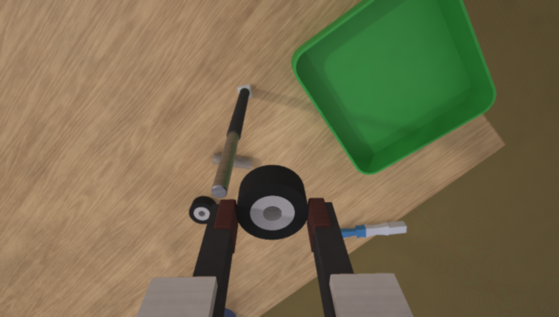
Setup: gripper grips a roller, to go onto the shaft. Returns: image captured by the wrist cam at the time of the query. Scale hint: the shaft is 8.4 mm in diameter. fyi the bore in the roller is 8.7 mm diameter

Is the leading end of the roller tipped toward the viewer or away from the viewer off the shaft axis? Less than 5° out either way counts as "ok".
ok
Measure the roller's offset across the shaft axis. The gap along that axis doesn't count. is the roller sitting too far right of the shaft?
yes
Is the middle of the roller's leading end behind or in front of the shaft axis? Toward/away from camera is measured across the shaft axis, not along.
In front
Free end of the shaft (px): (219, 192)
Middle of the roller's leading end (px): (271, 191)
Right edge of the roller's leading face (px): (303, 195)
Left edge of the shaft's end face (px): (212, 191)
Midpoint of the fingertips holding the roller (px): (272, 211)
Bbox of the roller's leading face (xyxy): [239, 163, 304, 216]
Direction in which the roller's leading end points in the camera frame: [-0.02, -0.48, 0.87]
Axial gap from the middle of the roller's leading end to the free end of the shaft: 3.0 mm
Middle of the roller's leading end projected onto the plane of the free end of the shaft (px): (271, 188)
